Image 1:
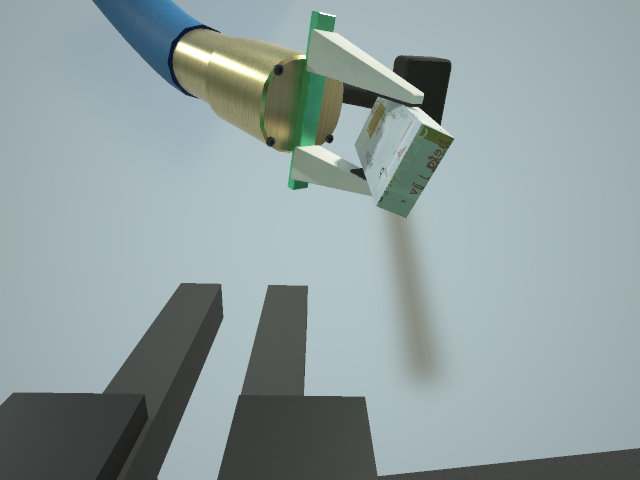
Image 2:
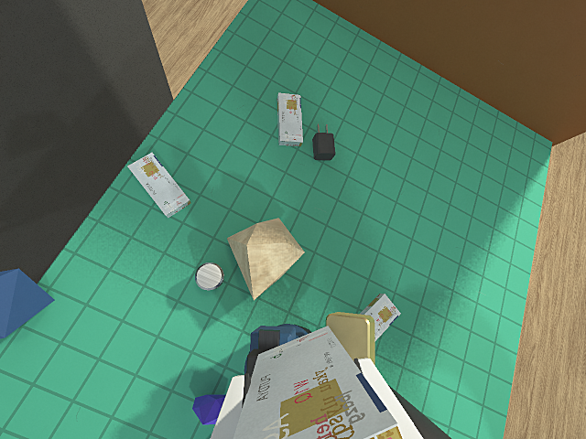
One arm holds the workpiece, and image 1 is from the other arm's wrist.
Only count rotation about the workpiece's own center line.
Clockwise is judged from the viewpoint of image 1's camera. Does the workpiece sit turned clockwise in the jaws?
yes

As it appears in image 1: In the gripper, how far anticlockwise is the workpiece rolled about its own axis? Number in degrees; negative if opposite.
-14

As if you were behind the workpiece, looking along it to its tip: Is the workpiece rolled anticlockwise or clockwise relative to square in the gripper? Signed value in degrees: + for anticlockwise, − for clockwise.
14

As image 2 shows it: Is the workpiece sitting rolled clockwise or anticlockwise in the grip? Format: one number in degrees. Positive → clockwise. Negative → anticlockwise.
-14
